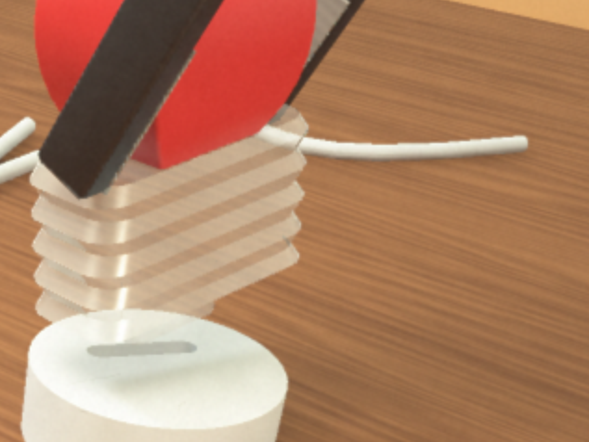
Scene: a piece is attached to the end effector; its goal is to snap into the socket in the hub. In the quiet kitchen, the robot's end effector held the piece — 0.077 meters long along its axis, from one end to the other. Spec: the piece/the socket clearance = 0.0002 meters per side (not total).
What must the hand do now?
Tilt the piece's back end 7° right and 4° farther from the camera, pivoting on its tip. Turn it 23° clockwise, as seen from its back end. Move the piece 4.2 mm left and 2.5 mm farther from the camera. Then slide it straight in.

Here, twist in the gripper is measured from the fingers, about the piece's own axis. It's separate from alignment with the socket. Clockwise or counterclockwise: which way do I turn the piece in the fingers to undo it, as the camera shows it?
counterclockwise

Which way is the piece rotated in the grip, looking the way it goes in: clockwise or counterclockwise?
clockwise

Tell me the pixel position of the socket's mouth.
(142, 348)

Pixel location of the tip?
(168, 324)

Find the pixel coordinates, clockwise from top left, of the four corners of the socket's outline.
(83, 345), (190, 340), (200, 352), (92, 357)

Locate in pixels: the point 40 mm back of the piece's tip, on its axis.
(171, 122)

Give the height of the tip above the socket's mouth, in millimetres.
7.0 mm

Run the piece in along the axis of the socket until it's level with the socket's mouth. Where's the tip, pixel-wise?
(162, 357)

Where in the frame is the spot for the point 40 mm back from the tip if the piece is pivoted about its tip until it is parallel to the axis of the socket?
(202, 119)
